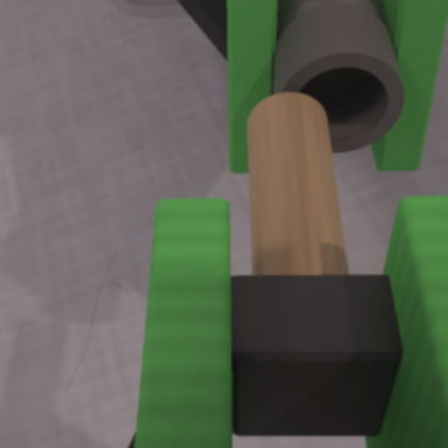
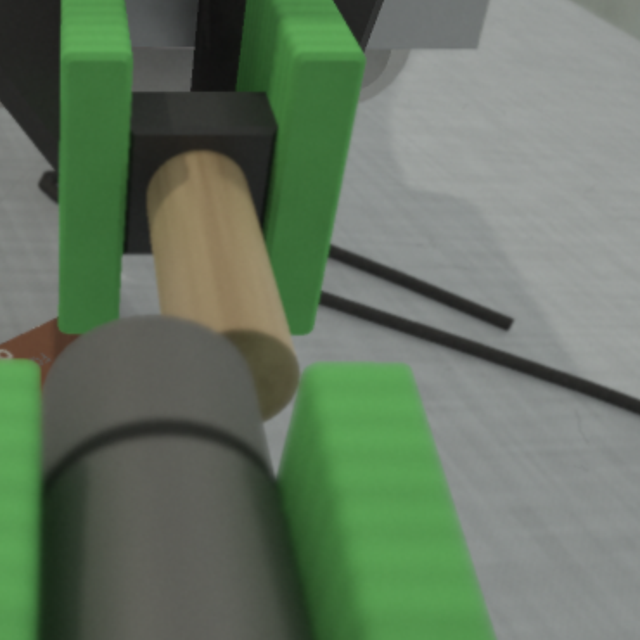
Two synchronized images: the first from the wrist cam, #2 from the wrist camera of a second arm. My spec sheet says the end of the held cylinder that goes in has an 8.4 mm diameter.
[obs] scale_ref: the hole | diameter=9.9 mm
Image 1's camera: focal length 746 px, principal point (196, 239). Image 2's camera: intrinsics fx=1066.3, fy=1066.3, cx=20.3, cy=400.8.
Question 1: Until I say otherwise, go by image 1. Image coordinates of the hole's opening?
(340, 105)
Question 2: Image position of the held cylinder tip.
(287, 124)
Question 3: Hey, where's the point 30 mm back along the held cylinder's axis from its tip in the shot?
(308, 367)
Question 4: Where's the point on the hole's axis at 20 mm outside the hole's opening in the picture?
(364, 244)
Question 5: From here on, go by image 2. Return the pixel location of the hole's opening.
(147, 401)
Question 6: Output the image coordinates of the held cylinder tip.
(234, 381)
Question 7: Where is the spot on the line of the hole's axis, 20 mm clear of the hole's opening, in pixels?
(131, 240)
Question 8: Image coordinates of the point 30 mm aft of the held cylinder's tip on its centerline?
(191, 169)
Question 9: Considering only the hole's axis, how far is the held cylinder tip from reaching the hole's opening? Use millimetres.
2.6 mm
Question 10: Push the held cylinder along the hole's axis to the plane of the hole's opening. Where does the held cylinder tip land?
(239, 406)
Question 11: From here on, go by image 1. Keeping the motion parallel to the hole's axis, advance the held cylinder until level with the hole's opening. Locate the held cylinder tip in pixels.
(285, 109)
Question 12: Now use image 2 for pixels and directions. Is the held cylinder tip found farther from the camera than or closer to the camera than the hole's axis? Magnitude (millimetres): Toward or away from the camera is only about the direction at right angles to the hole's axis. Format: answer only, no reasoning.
farther, 1.5 mm
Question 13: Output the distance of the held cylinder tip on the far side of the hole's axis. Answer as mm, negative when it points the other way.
+1.5
